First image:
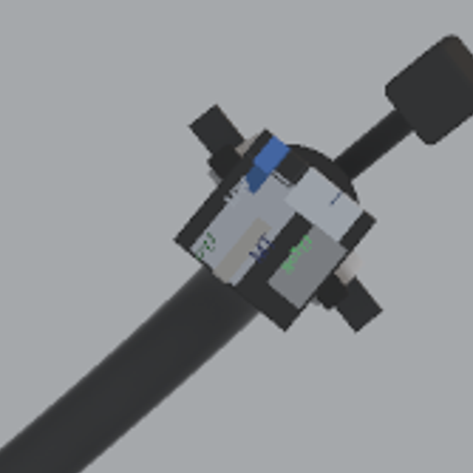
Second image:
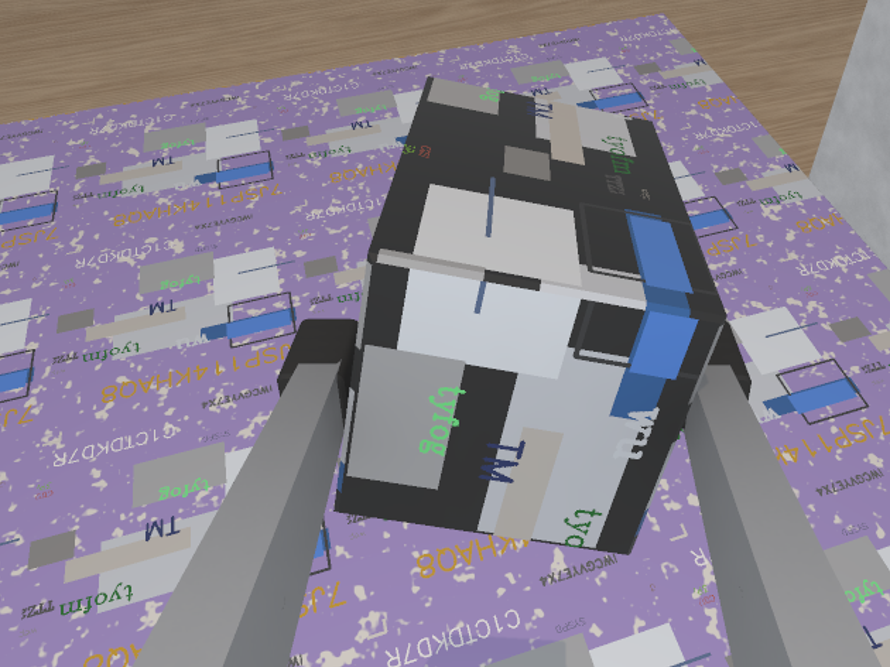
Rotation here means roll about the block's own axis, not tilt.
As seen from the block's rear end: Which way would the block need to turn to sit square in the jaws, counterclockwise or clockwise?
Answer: Counterclockwise
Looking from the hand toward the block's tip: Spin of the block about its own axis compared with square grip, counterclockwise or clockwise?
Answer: Clockwise
